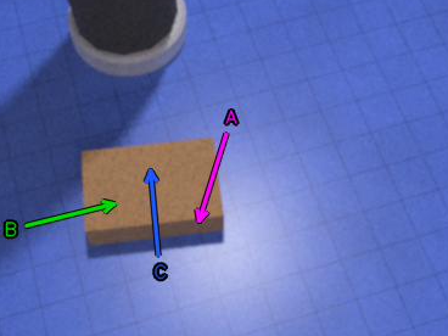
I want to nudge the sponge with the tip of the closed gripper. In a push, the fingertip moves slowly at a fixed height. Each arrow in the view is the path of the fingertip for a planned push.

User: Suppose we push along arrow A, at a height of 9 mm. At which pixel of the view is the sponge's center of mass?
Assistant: [152, 190]

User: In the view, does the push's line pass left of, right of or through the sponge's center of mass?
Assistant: Right of it

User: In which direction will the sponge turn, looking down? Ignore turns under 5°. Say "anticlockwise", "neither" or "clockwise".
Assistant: clockwise
